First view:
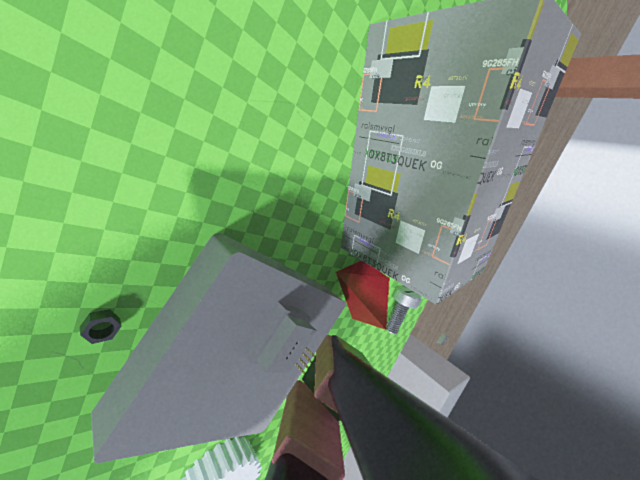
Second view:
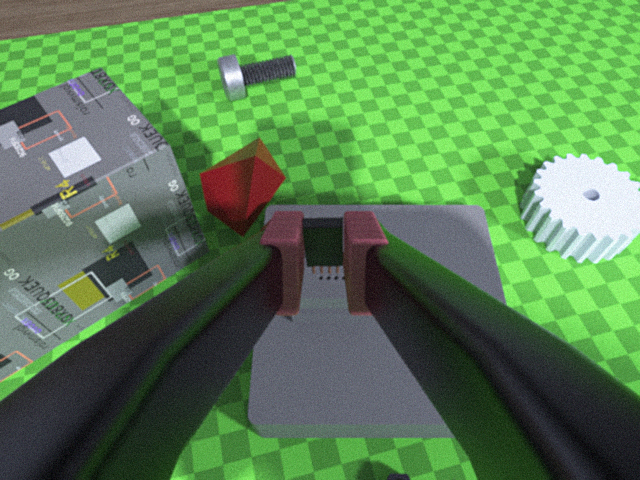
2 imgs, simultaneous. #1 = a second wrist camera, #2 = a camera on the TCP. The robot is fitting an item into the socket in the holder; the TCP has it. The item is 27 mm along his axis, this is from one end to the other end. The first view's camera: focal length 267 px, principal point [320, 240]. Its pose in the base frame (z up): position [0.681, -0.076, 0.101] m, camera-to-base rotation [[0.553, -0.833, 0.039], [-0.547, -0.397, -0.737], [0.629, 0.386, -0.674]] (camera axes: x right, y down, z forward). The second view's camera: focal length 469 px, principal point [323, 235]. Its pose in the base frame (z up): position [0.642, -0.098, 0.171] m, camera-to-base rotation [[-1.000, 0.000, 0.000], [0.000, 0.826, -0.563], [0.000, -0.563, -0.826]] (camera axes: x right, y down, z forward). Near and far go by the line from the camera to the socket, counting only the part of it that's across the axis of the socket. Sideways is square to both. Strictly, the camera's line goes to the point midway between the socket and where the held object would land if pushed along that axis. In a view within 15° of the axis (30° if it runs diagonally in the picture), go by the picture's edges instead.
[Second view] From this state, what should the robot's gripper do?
Tilt the item's tail end 2 degrees right, pivoting on its tip. Move the item 0.21 cm right and 0.18 cm away from the camera. Then push it straight in.

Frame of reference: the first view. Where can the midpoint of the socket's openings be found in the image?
[292, 350]

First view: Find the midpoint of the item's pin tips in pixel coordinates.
[301, 356]

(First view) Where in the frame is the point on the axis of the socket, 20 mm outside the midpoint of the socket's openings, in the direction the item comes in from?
[321, 384]

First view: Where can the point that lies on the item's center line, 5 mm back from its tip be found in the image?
[308, 364]

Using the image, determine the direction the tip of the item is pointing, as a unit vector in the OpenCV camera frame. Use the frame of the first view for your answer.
[-0.65, -0.36, 0.67]

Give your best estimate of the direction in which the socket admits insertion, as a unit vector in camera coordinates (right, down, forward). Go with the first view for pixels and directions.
[-0.63, -0.39, 0.67]

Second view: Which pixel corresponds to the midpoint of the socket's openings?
[331, 277]

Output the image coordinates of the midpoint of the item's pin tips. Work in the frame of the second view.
[325, 272]

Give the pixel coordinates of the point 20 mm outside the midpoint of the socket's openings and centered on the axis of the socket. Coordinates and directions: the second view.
[332, 244]

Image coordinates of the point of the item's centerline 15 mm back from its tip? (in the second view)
[324, 247]

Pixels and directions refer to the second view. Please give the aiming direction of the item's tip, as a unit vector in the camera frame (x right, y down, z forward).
[0.04, 0.57, 0.82]

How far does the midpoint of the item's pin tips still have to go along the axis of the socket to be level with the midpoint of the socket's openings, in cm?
0.64 cm

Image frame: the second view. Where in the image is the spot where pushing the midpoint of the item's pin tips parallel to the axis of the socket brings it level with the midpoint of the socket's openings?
[325, 282]

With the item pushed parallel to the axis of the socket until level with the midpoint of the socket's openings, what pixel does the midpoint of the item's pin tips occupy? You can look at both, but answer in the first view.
[292, 345]

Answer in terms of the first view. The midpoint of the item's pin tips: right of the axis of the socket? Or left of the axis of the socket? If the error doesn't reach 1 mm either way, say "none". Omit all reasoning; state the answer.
right
